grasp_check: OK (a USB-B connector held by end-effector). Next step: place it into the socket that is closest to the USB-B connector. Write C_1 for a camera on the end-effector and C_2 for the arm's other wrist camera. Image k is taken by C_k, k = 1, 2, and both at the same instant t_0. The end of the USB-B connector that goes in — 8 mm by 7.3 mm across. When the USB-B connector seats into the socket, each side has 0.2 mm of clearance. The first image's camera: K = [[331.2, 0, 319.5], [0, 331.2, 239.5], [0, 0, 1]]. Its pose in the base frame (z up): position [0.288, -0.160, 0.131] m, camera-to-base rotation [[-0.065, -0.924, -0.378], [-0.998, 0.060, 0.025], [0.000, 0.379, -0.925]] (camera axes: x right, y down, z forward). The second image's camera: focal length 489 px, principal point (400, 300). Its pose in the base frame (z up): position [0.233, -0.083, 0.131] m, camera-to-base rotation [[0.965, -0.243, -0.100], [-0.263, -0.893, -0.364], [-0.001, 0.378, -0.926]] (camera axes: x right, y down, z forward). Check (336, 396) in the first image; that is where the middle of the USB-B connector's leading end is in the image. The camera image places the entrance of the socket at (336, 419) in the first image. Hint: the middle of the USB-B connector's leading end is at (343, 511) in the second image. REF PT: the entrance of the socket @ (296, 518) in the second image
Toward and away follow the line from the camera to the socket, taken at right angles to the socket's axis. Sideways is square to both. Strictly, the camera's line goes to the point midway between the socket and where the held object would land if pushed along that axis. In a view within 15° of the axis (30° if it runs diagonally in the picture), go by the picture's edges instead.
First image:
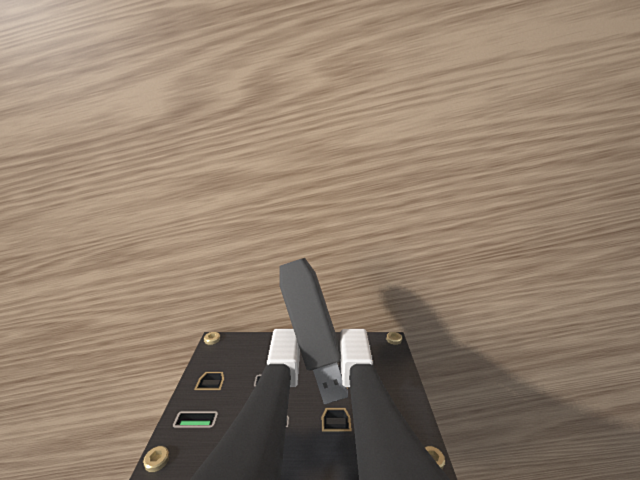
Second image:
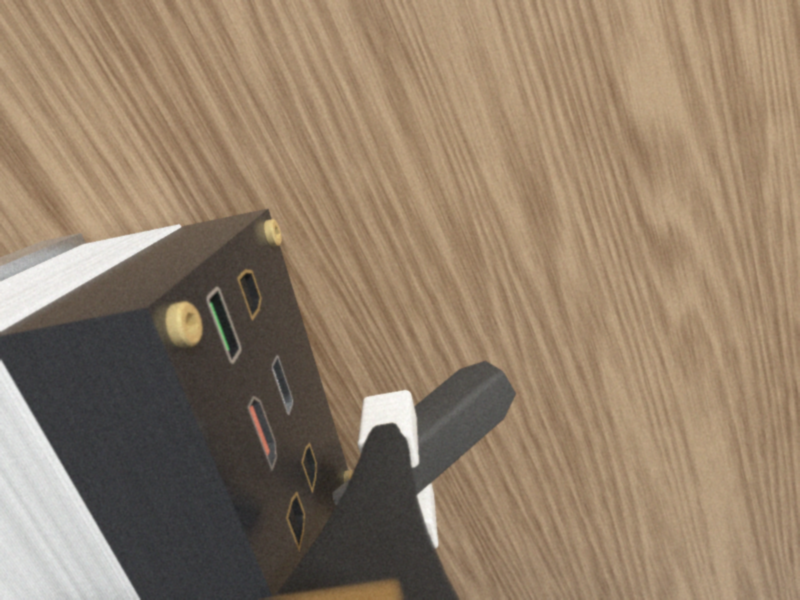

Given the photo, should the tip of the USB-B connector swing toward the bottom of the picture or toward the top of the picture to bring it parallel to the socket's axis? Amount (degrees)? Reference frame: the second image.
31 degrees up
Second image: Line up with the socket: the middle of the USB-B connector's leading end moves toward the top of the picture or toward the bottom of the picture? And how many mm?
0.0 mm
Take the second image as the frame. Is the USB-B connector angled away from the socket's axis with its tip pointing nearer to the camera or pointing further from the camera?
Nearer
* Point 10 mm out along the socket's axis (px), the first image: (336, 397)
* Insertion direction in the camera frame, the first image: [0.00, 0.93, 0.38]
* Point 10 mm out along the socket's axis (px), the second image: (341, 511)
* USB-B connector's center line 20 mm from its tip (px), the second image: (414, 450)
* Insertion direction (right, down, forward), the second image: [-0.98, 0.18, 0.08]
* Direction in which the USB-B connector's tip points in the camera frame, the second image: [-0.78, 0.60, -0.20]
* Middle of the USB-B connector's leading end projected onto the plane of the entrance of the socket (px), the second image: (296, 518)
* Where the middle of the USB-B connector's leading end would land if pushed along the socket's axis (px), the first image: (335, 419)
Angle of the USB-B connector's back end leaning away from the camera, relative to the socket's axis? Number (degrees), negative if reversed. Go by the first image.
24
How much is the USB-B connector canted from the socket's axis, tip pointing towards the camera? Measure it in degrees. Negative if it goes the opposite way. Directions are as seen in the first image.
24
